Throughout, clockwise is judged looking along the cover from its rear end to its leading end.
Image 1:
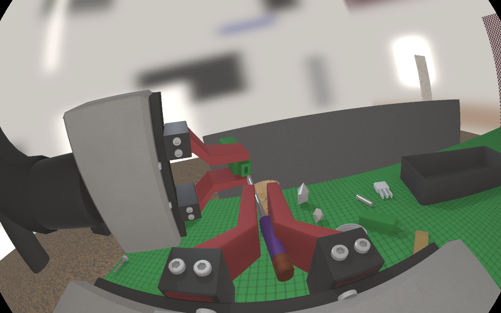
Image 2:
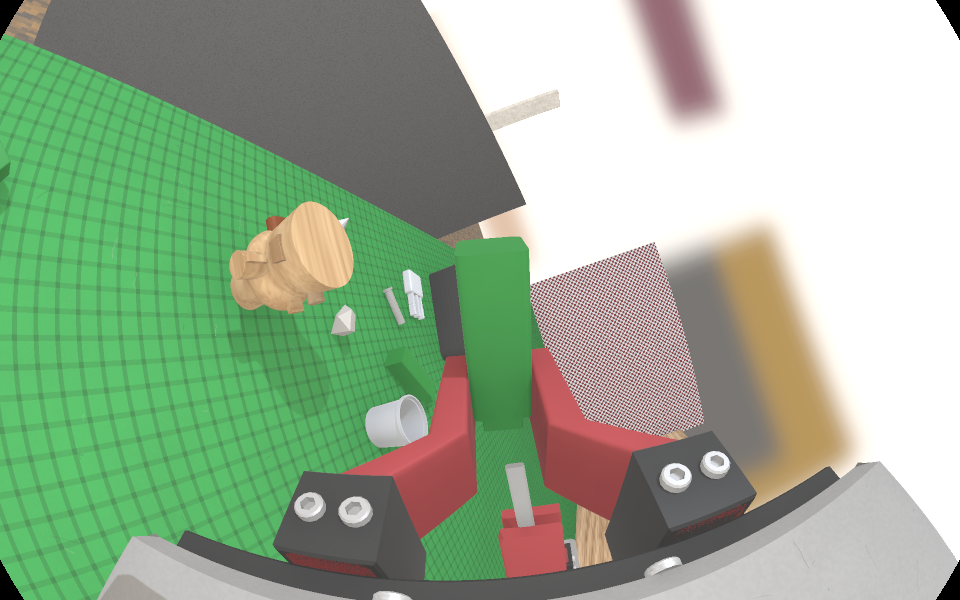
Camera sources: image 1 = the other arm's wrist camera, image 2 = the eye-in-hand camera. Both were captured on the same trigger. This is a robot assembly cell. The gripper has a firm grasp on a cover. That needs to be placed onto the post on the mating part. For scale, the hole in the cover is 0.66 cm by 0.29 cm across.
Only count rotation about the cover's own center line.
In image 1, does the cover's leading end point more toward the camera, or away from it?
toward
